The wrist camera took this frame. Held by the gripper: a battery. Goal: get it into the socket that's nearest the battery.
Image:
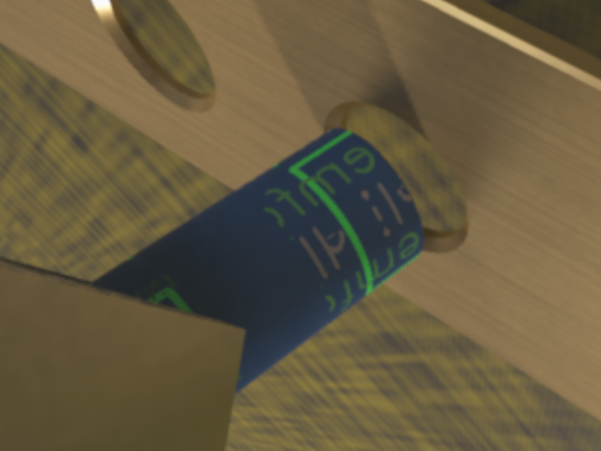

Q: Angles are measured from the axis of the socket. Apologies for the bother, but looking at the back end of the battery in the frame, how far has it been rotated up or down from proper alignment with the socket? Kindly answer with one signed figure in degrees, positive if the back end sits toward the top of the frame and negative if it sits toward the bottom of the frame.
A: +8°

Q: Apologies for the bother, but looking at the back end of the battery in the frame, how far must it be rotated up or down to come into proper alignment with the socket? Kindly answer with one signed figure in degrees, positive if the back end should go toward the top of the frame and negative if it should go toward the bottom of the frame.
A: -8°

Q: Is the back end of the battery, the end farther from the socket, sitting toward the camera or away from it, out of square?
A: Away from it

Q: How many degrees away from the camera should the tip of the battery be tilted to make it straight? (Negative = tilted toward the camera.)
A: 5°
